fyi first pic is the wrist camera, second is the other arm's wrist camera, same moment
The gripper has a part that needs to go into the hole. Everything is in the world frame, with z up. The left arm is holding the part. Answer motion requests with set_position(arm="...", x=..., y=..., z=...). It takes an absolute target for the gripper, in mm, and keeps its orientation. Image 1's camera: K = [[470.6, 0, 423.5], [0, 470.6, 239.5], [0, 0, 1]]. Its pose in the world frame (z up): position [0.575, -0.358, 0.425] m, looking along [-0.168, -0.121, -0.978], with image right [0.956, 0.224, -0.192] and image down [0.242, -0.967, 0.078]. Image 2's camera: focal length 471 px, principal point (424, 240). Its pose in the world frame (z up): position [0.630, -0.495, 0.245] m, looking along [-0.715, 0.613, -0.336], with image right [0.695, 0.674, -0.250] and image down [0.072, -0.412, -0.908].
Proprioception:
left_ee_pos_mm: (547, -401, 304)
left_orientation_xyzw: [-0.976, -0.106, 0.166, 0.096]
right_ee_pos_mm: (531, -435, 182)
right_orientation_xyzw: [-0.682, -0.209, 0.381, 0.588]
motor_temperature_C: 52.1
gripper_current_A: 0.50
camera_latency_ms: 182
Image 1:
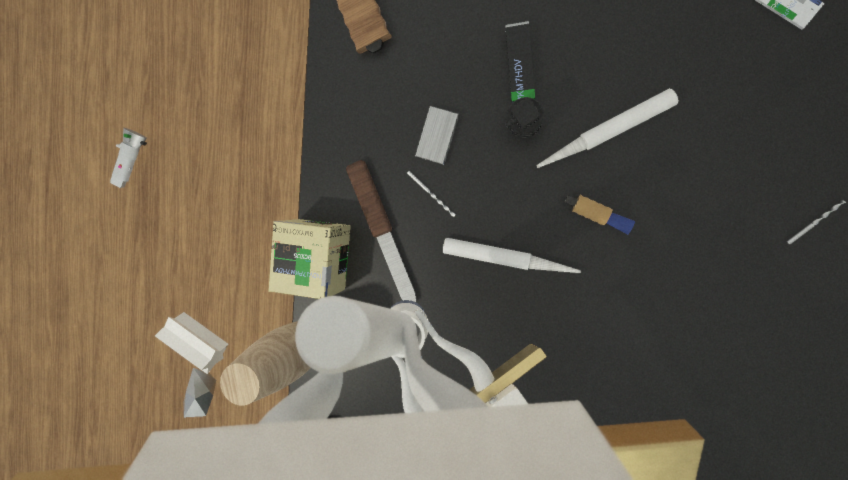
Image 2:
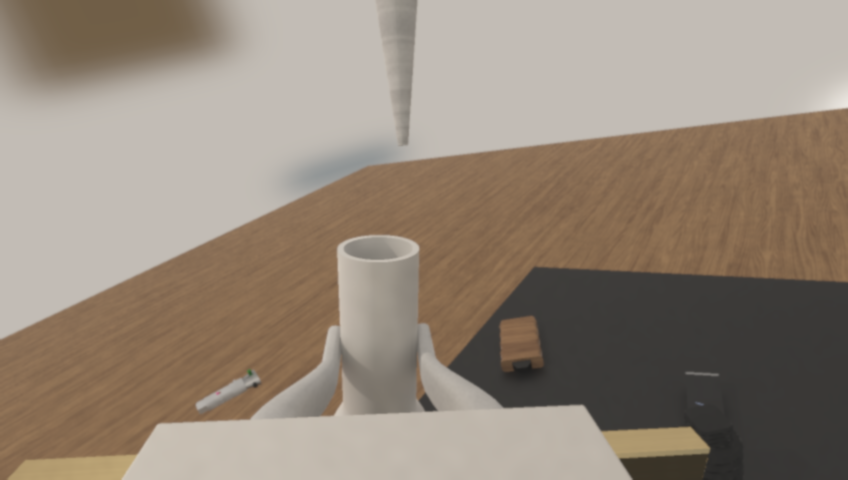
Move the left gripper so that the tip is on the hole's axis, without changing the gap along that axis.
set_position(arm="left", x=545, y=-407, z=306)
